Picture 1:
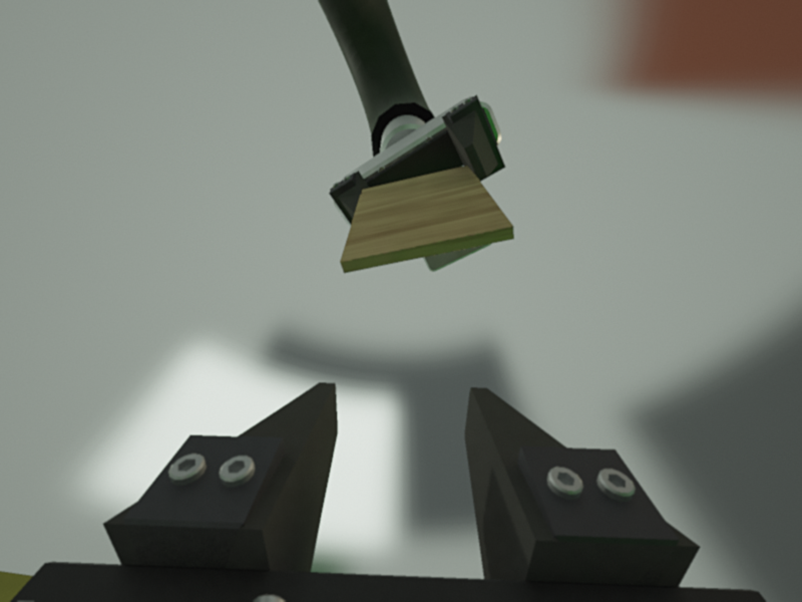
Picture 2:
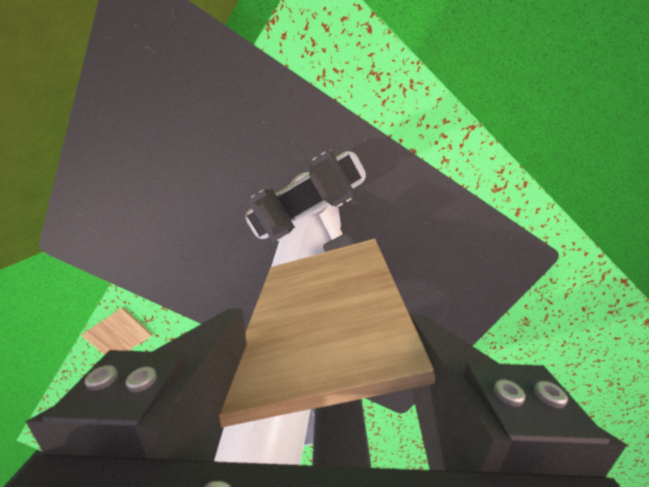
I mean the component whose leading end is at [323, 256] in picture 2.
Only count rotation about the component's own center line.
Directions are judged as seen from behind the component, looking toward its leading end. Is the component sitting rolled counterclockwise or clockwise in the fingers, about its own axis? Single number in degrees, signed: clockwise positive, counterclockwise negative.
-17.8
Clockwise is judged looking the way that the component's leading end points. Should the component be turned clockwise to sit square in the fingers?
Yes
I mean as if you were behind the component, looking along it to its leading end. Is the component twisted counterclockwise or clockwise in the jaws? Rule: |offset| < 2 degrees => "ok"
Counterclockwise
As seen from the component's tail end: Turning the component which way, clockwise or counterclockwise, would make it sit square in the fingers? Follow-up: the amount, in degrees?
Clockwise, 17.8 degrees
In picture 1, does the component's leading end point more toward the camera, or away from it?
Toward
